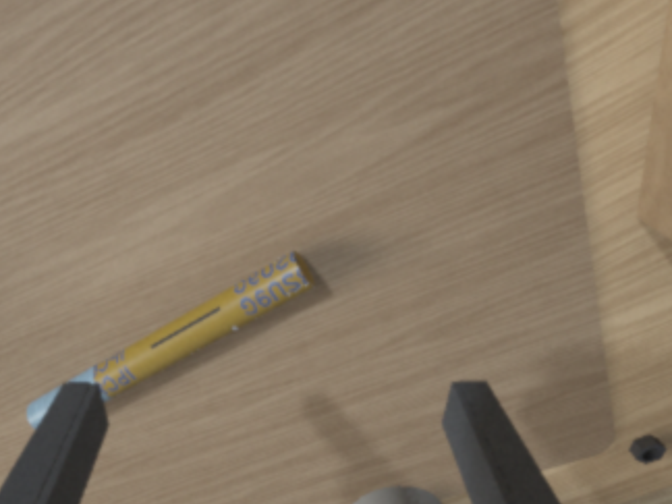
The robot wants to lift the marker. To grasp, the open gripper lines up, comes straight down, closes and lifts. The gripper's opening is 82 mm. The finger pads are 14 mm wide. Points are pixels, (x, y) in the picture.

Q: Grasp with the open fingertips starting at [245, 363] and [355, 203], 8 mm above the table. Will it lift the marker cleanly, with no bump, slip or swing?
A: No
